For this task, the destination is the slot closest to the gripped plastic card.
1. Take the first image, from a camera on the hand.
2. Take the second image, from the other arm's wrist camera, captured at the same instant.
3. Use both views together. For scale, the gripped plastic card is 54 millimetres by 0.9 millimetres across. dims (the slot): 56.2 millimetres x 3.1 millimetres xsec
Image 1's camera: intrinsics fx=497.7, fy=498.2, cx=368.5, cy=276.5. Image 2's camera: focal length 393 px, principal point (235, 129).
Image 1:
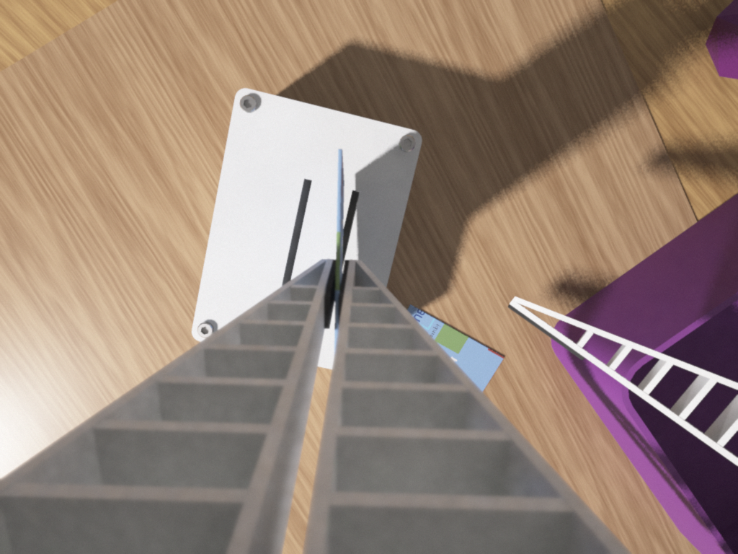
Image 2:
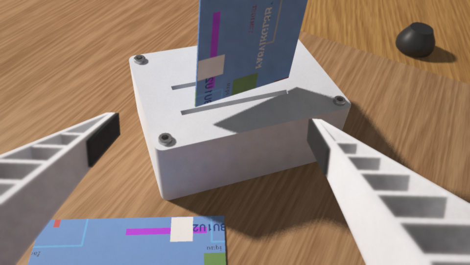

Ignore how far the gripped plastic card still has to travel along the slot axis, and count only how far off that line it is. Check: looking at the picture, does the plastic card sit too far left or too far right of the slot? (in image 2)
Too far right
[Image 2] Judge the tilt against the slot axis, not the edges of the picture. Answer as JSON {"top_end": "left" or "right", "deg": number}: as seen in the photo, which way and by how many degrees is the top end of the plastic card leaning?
{"top_end": "right", "deg": 3}
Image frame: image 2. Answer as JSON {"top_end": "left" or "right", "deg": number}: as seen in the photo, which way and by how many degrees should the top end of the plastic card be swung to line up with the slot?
{"top_end": "left", "deg": 3}
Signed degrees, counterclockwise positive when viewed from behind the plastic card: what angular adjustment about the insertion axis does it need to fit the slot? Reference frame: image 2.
-12
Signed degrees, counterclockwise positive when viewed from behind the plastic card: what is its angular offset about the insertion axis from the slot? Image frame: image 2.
+12
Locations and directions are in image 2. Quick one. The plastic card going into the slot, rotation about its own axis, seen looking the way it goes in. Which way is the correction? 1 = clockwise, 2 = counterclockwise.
1
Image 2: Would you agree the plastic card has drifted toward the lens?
No
